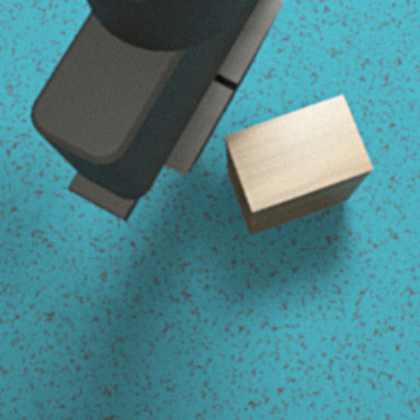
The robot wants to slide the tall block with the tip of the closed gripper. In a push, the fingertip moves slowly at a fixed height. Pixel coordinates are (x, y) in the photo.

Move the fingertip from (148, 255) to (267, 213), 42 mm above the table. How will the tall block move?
It slides, and turns counterclockwise by about 25° (seen from above).

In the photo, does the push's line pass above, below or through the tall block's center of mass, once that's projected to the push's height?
Below it

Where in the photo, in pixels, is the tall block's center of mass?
(292, 171)

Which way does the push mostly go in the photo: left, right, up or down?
right
